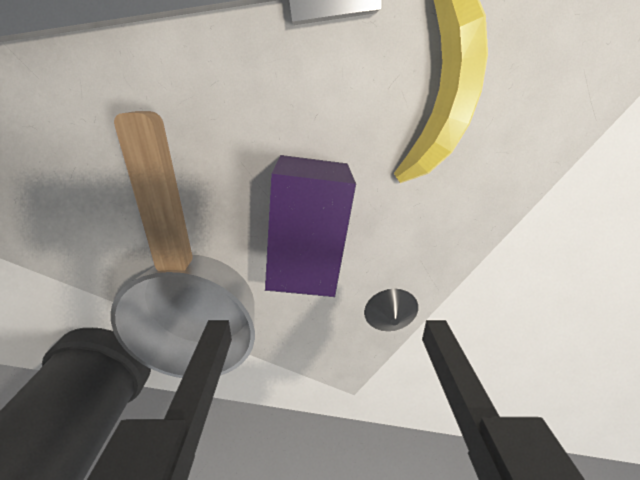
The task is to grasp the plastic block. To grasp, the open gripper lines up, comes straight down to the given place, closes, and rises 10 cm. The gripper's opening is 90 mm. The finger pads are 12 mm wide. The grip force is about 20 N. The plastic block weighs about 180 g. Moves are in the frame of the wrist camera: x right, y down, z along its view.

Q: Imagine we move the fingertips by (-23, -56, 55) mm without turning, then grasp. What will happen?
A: It's held firmly, and lifts cleanly.

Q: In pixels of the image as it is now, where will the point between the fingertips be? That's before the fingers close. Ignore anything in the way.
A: (289, 216)

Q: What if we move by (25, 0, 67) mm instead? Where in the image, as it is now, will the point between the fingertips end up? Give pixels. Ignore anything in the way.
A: (361, 299)

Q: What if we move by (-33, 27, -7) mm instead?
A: (253, 391)

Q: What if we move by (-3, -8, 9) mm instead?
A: (322, 307)

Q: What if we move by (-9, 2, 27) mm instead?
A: (309, 316)

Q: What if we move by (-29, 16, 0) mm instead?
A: (265, 361)

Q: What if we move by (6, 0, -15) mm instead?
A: (342, 337)

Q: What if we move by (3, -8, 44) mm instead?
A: (330, 293)

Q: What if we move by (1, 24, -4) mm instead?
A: (330, 382)
